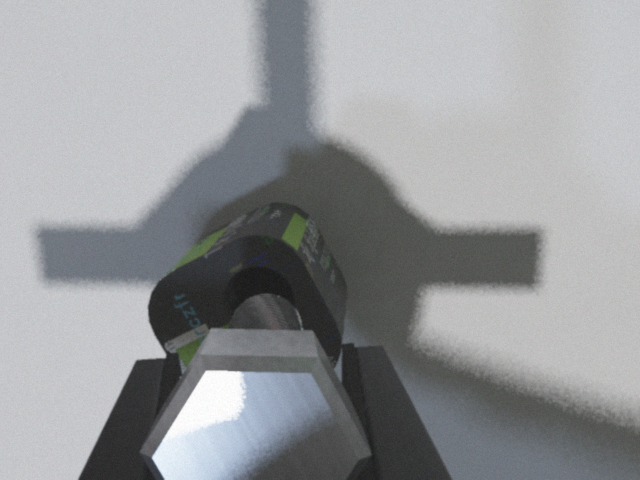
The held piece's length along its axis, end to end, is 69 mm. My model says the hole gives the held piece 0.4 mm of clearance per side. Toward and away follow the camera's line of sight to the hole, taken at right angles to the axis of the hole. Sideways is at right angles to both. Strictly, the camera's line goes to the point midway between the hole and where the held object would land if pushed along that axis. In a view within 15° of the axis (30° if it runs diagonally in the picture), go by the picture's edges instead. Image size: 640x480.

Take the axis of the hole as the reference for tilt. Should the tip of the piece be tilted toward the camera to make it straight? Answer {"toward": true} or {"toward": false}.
{"toward": true}

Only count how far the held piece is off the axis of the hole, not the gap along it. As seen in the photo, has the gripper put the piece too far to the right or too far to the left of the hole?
It has put it too far to the right.

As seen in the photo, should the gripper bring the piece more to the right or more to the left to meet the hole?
It should bring it more to the left.

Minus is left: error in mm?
4 mm

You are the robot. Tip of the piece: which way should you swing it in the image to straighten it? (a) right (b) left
a

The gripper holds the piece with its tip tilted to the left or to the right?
The tip is tilted to the left.
